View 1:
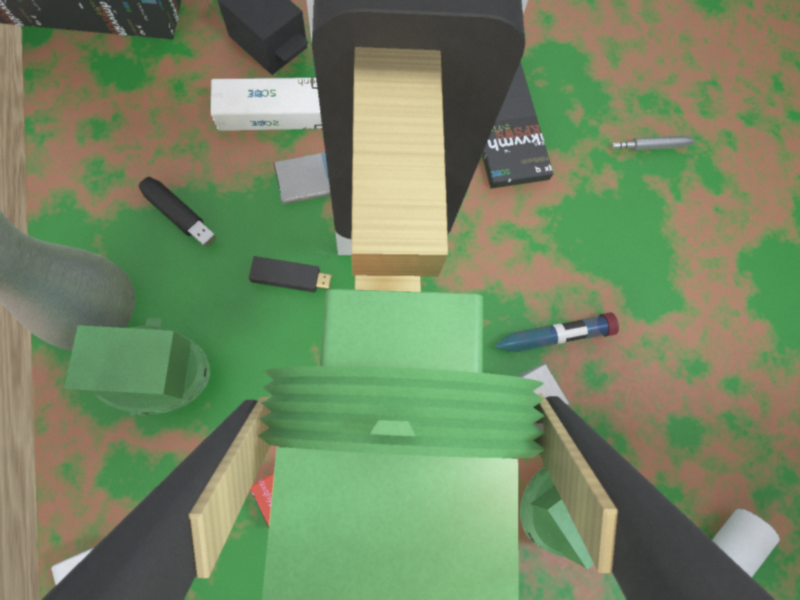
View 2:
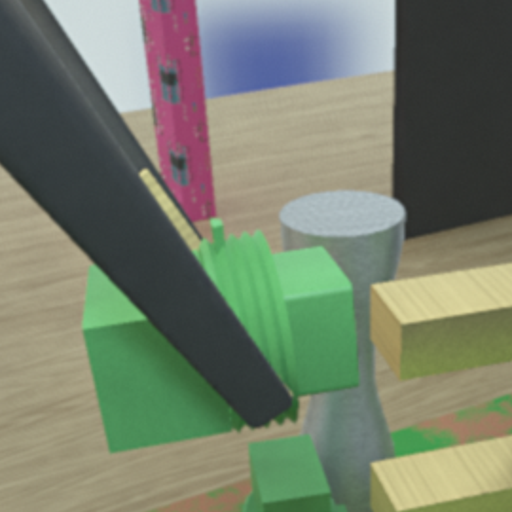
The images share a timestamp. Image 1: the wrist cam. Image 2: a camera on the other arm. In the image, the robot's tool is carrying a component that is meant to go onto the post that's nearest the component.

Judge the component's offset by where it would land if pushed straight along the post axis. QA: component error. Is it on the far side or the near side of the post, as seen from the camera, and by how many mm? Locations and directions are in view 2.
Near side, 4.4 mm
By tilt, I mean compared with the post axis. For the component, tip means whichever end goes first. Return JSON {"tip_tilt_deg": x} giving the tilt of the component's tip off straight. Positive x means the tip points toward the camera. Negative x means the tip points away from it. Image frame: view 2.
{"tip_tilt_deg": 4}
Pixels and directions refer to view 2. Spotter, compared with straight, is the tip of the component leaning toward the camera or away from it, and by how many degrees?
Toward the camera, 4°
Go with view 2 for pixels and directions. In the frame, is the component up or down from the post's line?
It's up from the line in the frame.
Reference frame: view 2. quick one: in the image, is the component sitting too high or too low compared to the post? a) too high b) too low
a
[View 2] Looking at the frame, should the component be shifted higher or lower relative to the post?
Lower
